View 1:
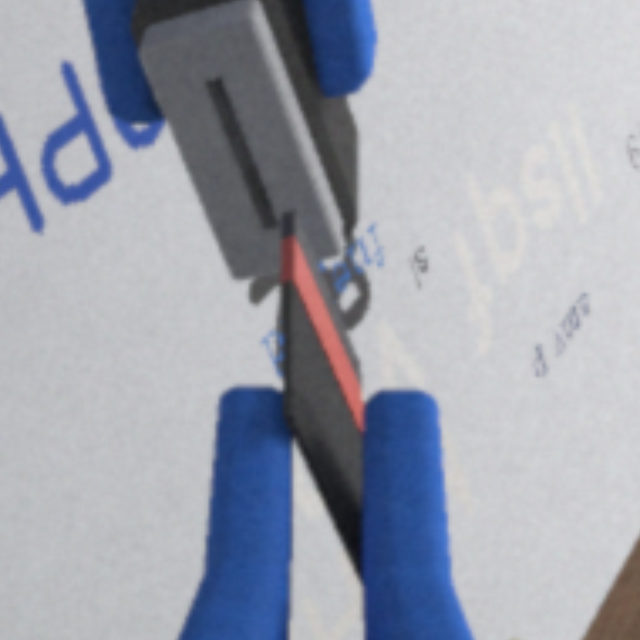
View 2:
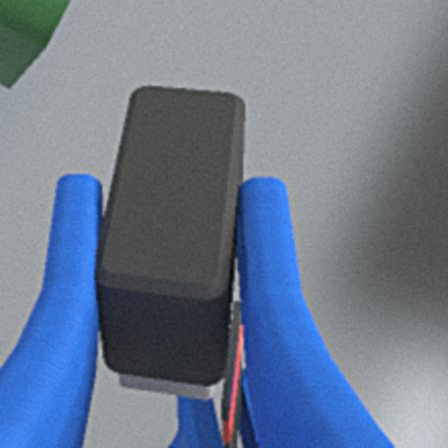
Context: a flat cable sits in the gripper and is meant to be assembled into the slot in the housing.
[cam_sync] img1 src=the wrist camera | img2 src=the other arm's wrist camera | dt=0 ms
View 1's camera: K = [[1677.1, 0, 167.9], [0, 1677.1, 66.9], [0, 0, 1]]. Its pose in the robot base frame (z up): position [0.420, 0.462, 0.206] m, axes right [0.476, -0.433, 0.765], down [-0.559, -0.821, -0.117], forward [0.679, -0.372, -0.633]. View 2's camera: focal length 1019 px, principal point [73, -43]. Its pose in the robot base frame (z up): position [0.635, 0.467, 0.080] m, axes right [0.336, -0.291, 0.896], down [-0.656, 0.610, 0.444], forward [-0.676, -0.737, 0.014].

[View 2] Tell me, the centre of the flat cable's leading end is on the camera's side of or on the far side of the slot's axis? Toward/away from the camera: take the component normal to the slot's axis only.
Far side

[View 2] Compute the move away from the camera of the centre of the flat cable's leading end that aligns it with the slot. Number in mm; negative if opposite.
-4

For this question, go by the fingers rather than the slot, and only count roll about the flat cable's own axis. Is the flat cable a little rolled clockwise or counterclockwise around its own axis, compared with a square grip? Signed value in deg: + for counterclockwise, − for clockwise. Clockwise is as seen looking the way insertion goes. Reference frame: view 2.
+20

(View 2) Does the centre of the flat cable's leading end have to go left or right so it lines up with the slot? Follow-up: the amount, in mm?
7 mm left

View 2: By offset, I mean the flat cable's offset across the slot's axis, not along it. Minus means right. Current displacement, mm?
-7 mm

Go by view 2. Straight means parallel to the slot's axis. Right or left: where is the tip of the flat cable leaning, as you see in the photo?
left

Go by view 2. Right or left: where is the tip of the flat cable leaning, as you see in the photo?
left

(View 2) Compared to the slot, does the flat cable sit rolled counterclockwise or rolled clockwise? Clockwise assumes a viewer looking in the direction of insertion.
Counterclockwise

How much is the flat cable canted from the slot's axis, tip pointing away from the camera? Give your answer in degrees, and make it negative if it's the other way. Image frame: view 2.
0
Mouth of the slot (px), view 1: [242, 157]
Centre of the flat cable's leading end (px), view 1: [322, 290]
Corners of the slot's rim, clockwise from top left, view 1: [204, 83], [220, 78], [279, 228], [264, 232]
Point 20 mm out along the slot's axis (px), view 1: [227, 280]
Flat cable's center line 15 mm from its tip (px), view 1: [325, 403]
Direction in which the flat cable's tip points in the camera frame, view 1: [0.07, -0.44, 0.89]
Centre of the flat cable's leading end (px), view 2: [231, 351]
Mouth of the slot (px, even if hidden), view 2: [178, 297]
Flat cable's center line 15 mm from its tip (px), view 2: [233, 406]
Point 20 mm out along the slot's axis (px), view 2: [180, 380]
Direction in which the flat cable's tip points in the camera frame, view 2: [-0.12, -0.79, -0.61]
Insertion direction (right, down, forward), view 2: [-0.08, -0.78, -0.62]
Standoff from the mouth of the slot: 18 mm
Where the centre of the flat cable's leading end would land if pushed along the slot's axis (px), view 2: [233, 275]
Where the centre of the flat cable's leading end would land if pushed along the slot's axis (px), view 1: [326, 178]

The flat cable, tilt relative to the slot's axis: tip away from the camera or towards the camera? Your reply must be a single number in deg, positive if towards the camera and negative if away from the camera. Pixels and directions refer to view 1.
-1

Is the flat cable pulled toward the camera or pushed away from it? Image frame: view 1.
pushed

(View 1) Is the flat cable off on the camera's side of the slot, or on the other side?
the other side
